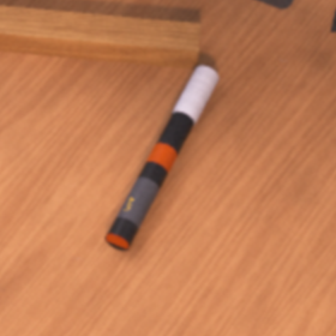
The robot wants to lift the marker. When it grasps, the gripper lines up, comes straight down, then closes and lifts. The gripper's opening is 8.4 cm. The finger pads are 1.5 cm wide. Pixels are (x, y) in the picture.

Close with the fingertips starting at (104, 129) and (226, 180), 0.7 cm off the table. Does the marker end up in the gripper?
Yes.
